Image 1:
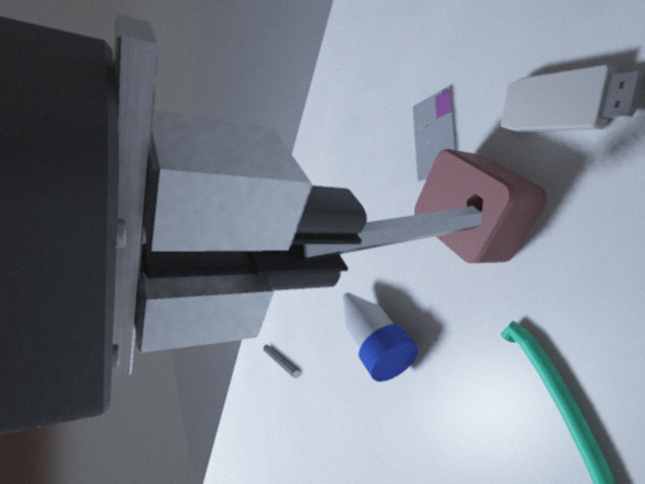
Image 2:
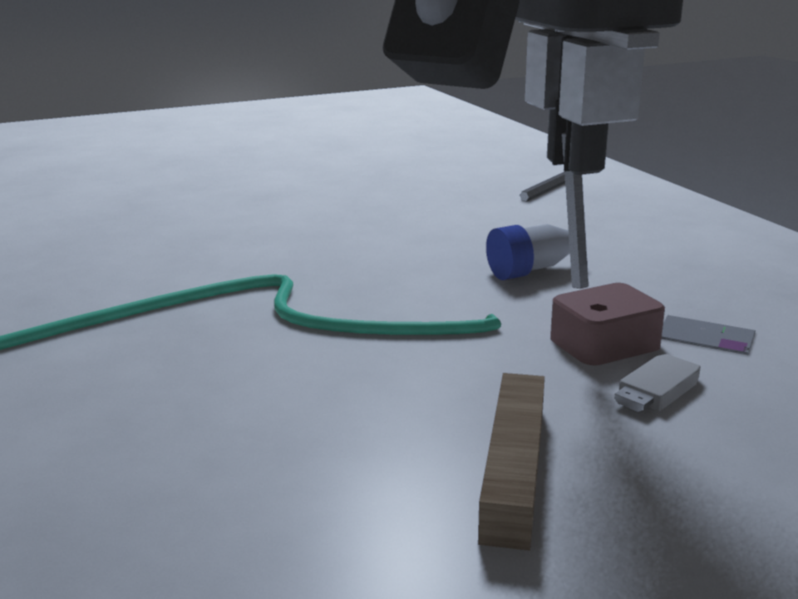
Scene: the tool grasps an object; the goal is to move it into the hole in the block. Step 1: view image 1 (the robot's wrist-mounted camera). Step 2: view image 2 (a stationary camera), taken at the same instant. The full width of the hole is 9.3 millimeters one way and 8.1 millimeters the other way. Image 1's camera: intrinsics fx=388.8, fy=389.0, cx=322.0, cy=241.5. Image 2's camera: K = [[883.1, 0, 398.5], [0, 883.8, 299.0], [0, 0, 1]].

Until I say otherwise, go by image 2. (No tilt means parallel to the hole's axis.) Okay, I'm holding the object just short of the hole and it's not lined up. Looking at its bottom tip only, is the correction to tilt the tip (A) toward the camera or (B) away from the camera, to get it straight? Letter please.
B
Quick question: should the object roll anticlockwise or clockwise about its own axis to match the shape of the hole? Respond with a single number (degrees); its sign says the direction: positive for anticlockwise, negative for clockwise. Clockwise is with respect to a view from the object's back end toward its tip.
6
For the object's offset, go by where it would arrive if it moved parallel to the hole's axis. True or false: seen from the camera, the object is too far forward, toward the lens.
True
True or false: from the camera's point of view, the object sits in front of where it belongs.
True
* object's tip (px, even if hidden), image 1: (473, 217)
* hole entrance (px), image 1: (474, 204)
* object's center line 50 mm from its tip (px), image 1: (363, 236)
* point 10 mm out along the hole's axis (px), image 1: (457, 203)
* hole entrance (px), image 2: (598, 307)
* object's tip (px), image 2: (580, 286)
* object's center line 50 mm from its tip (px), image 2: (573, 181)
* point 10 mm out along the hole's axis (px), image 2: (600, 288)
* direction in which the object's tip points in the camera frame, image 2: [0.12, 0.95, 0.30]
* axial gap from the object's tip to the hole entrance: 13.3 mm
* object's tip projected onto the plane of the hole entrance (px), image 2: (578, 312)
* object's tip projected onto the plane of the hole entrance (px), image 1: (496, 218)
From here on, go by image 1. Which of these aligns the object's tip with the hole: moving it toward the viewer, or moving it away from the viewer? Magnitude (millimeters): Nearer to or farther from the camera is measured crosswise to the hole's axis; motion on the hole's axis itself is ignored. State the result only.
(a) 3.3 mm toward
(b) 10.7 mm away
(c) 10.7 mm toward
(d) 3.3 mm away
b
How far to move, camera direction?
10.7 mm away from the camera.
